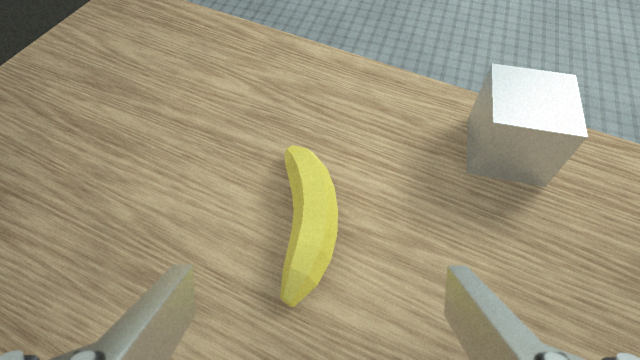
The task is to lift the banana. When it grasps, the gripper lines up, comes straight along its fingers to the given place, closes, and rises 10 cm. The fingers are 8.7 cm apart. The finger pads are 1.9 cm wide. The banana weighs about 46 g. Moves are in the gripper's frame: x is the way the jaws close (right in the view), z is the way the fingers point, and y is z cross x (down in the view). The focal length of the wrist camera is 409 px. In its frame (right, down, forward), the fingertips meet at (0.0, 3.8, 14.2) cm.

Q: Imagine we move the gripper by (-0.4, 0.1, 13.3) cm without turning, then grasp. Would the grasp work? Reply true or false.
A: true
